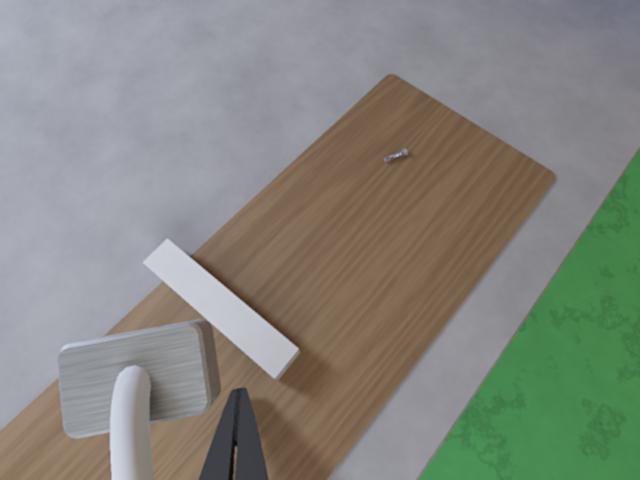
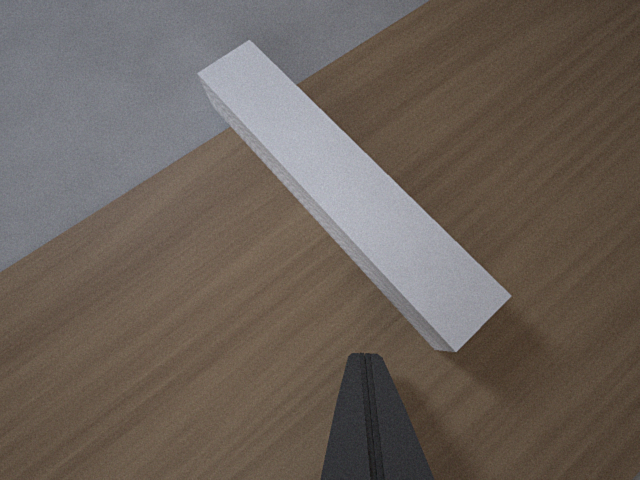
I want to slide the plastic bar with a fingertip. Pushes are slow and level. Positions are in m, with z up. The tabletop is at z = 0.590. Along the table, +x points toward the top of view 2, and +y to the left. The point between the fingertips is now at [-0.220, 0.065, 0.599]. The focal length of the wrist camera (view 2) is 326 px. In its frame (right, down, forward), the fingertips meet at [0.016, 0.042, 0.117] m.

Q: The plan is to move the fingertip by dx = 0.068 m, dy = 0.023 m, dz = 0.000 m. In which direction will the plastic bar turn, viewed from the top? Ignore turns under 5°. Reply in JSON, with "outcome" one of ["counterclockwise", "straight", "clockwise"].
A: {"outcome": "straight"}
